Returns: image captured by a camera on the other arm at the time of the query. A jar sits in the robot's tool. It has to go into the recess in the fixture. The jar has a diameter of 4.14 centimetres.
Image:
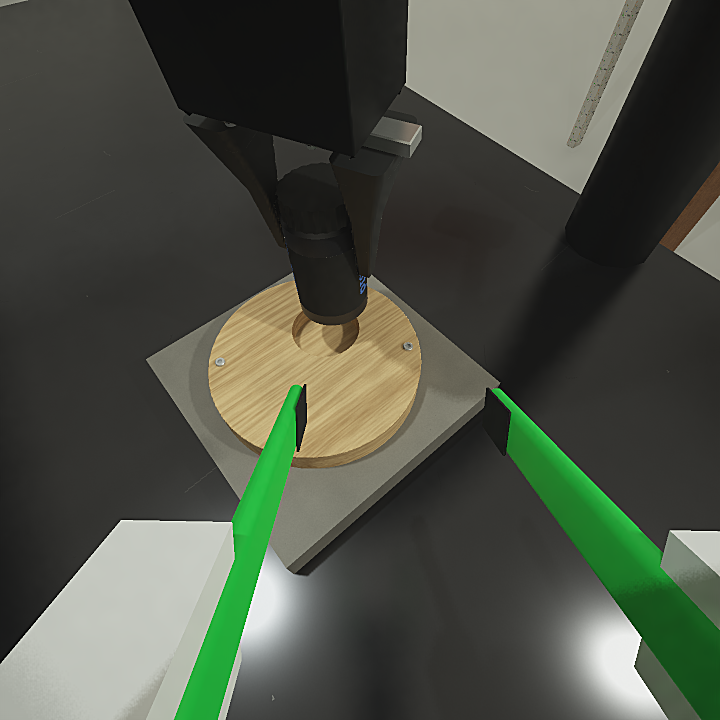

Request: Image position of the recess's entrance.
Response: (325, 328)

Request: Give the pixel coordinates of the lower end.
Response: (334, 301)

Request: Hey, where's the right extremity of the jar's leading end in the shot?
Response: (364, 297)

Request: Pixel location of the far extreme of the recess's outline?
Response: (322, 302)

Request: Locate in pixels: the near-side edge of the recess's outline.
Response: (328, 356)

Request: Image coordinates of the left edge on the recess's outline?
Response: (291, 332)

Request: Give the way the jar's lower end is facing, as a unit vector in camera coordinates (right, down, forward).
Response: [0.07, 0.57, 0.82]

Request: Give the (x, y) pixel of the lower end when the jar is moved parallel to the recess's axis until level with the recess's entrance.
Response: (336, 322)

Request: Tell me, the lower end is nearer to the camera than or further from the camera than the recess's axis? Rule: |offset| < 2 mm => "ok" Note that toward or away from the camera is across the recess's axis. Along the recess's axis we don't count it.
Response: further

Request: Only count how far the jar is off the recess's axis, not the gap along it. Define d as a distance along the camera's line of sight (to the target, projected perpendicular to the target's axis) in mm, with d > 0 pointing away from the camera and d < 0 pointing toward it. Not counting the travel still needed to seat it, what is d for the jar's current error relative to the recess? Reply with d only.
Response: 4

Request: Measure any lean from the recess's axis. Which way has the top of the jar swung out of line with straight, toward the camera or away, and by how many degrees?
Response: Away from the camera, 3°

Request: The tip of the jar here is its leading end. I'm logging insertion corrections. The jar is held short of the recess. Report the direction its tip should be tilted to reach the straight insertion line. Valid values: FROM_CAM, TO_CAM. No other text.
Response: FROM_CAM

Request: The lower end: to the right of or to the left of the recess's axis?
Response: right

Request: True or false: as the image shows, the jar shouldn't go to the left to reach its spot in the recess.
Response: False

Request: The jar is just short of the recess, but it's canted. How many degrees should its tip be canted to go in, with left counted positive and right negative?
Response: +2°

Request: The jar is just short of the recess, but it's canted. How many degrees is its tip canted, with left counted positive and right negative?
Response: -2°
